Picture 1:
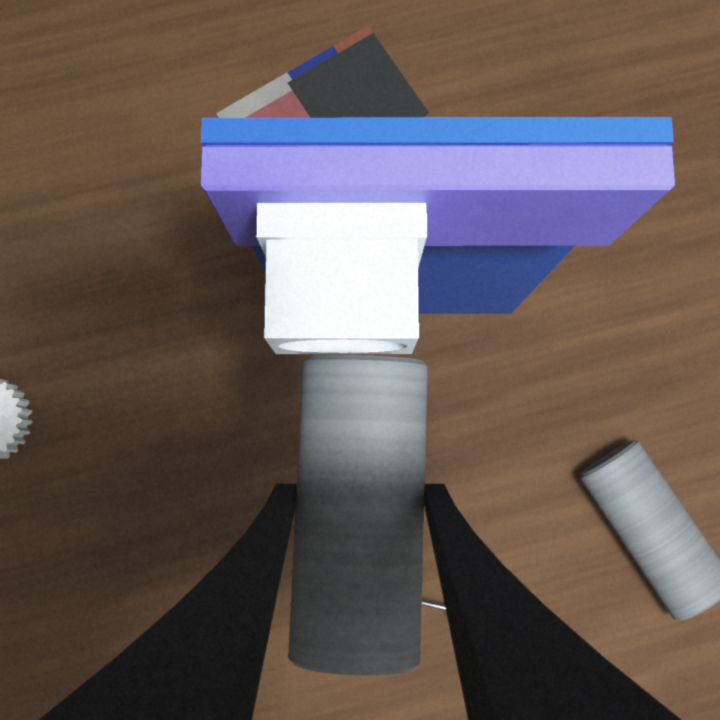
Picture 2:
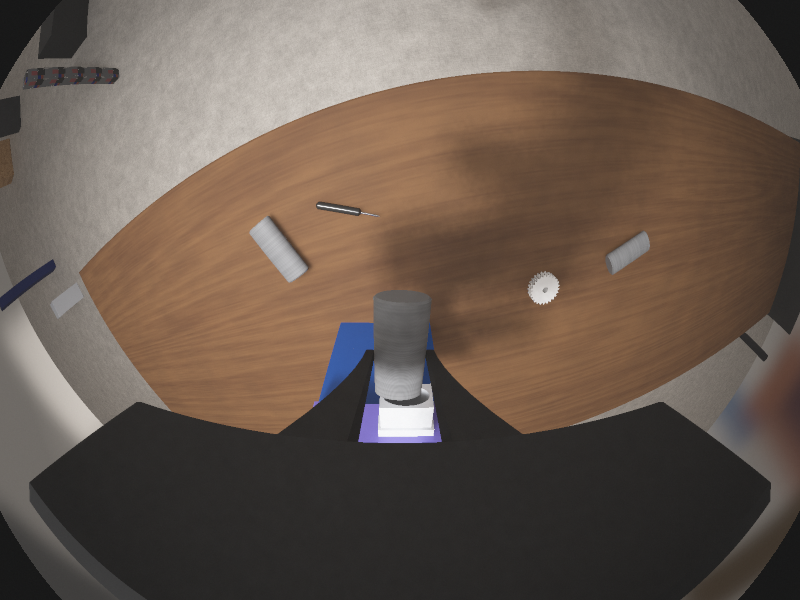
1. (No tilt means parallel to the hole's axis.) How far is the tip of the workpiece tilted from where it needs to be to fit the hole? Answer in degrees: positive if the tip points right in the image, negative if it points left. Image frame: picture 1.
+2°
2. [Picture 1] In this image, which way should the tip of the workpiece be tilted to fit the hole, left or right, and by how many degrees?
Left, 2 degrees
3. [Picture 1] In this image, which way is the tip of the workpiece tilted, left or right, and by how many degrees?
Right, 2 degrees
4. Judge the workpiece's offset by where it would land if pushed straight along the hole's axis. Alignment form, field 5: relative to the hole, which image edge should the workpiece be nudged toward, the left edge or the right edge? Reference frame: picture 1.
Left edge
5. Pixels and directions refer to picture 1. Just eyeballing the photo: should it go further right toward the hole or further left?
It should go further left.
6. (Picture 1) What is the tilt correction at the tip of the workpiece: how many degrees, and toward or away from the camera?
2° away from the camera
